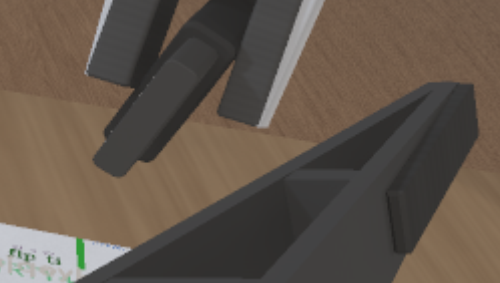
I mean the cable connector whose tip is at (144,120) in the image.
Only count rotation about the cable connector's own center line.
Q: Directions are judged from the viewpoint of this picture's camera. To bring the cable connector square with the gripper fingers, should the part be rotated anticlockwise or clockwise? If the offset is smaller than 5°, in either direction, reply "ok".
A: Anticlockwise

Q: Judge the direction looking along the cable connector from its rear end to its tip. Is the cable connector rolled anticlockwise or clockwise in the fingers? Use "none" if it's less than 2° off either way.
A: Anticlockwise
